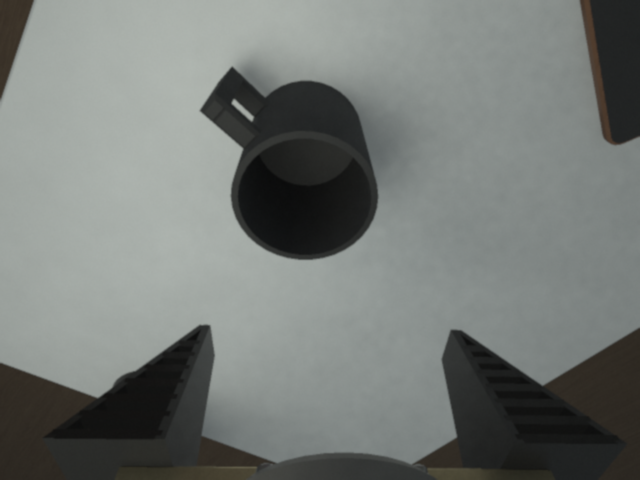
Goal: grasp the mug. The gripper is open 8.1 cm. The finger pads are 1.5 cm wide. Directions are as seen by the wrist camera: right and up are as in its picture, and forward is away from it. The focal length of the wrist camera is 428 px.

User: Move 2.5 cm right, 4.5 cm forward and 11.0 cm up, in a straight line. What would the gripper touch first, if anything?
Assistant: Nothing

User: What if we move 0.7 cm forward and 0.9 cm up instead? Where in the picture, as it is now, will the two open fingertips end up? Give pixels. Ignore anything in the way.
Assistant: [217, 311] and [440, 316]

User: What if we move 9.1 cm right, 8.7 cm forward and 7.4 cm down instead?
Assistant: [418, 437] and [563, 439]

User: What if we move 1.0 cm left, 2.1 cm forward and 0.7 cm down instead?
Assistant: [199, 346] and [404, 349]

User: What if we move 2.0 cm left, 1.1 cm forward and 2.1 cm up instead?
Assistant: [167, 275] and [385, 280]
